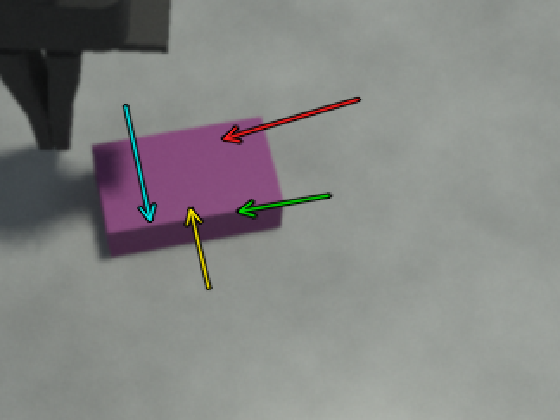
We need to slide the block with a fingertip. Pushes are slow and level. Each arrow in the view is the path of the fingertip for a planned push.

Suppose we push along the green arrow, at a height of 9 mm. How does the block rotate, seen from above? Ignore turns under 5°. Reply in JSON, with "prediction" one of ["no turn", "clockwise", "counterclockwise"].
{"prediction": "clockwise"}
